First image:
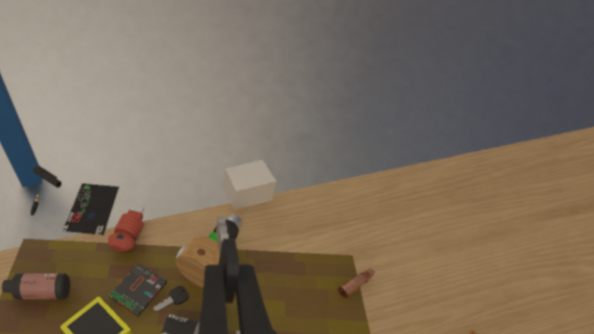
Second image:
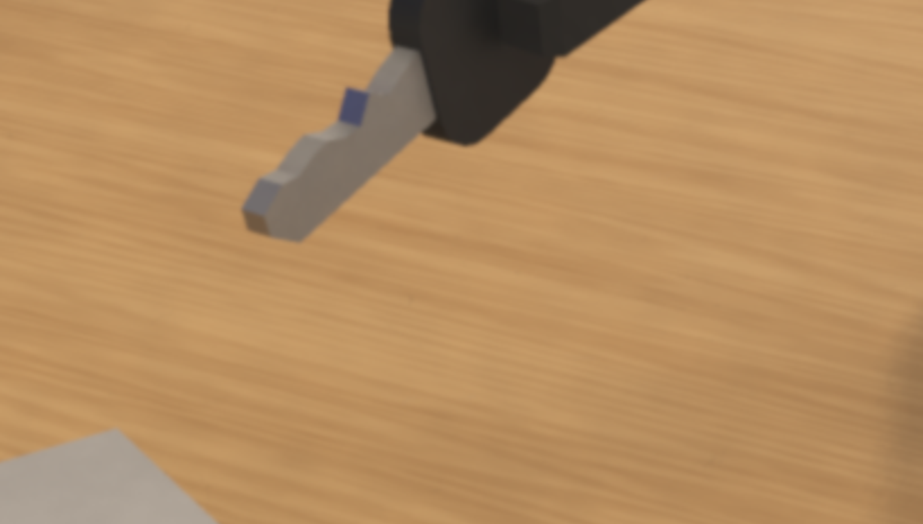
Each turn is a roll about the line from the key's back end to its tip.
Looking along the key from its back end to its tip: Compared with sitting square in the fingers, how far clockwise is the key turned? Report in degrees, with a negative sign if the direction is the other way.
+5

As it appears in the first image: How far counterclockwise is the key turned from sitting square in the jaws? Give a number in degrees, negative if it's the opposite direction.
-5

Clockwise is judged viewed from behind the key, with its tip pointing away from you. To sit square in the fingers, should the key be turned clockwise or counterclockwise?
Counterclockwise
